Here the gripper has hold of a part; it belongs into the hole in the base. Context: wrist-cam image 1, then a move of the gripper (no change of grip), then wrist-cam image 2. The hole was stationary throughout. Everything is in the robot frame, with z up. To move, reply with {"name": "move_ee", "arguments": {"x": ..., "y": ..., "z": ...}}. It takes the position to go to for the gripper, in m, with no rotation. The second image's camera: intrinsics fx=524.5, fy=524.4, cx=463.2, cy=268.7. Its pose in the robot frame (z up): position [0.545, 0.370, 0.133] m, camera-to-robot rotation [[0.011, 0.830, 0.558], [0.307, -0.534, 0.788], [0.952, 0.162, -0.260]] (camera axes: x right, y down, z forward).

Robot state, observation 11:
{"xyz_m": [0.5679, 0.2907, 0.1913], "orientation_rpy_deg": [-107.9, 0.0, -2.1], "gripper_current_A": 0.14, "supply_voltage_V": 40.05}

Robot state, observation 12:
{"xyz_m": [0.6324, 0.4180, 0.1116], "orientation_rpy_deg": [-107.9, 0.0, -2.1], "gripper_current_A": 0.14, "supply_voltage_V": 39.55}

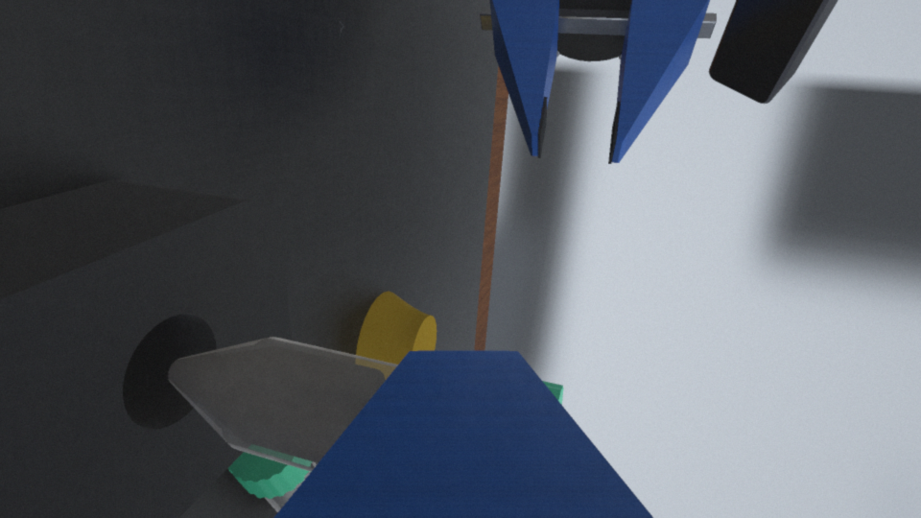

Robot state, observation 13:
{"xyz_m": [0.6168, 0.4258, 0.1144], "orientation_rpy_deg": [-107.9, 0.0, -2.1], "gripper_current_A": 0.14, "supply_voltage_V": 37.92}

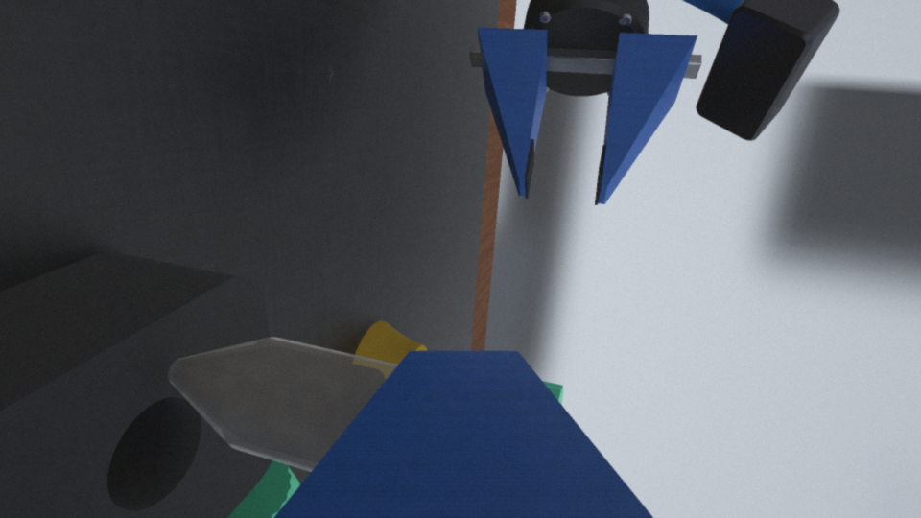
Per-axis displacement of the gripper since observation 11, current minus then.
[0.0489, 0.1351, -0.0769]

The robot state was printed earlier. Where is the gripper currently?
[0.6168, 0.4258, 0.1144]
